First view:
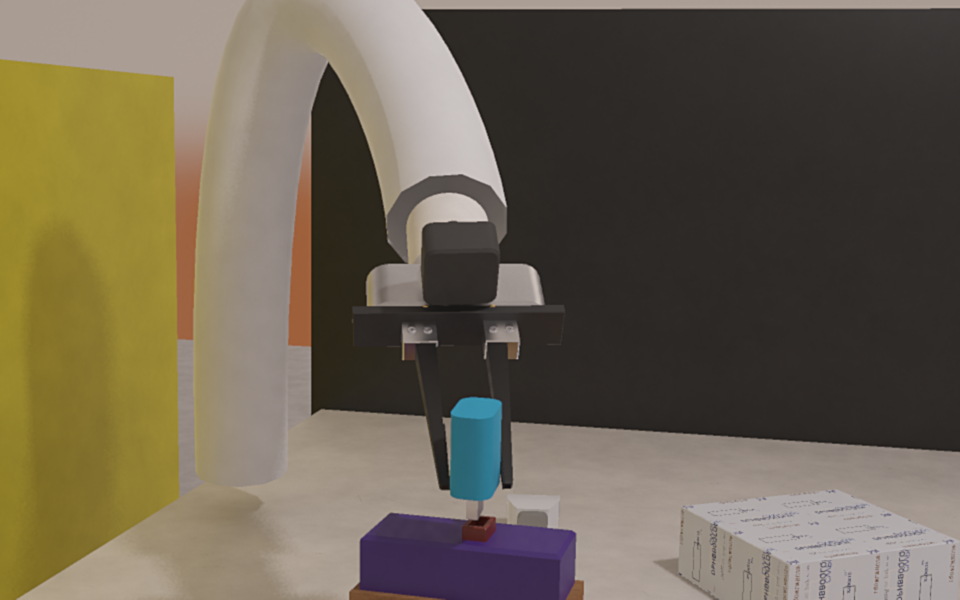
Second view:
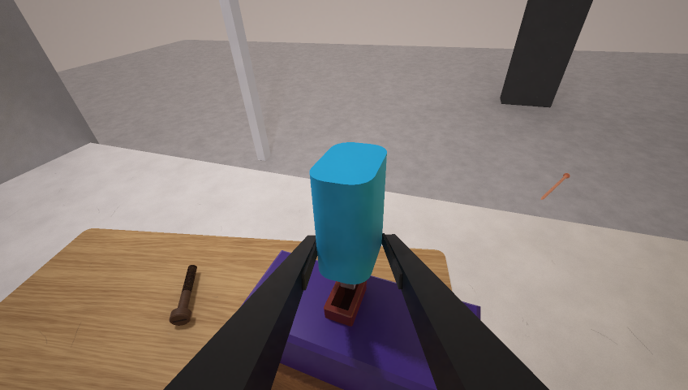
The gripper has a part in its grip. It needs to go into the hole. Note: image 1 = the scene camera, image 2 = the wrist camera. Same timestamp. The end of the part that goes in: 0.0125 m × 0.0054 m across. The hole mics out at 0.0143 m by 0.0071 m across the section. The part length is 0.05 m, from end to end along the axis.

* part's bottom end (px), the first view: (474, 514)
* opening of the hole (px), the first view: (479, 521)
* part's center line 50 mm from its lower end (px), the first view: (476, 408)
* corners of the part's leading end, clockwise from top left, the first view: (472, 509), (483, 510), (477, 520), (466, 519)
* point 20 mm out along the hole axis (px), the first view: (480, 478)
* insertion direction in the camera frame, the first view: [-0.02, 0.99, 0.13]
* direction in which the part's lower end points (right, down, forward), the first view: [-0.02, 0.97, 0.23]
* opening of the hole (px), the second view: (345, 292)
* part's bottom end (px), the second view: (352, 276)
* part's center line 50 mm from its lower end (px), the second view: (350, 160)
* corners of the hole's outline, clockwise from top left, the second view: (344, 275), (360, 280), (348, 310), (330, 304)
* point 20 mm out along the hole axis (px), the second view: (344, 258)
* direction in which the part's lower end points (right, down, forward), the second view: [0.02, 0.85, 0.52]
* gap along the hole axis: 4 mm
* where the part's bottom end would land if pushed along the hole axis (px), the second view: (352, 283)
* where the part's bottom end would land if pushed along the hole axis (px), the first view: (474, 524)
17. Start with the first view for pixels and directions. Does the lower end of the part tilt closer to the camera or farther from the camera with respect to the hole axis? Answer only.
farther
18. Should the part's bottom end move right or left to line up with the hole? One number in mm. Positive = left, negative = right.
-2
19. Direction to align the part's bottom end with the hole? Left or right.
right
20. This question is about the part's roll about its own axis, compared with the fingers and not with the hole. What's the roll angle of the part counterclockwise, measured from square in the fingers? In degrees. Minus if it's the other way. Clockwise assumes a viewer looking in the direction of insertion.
-18
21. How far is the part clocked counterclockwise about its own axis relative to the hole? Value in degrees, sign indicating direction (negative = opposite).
2
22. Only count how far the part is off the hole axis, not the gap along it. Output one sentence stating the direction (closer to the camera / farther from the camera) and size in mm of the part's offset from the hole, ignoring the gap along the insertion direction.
The part is 4 mm closer to the camera.
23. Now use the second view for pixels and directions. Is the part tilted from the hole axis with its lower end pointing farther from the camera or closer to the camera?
closer
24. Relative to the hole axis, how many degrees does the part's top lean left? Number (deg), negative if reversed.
-1
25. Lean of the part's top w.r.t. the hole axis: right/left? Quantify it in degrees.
right, 1 degree
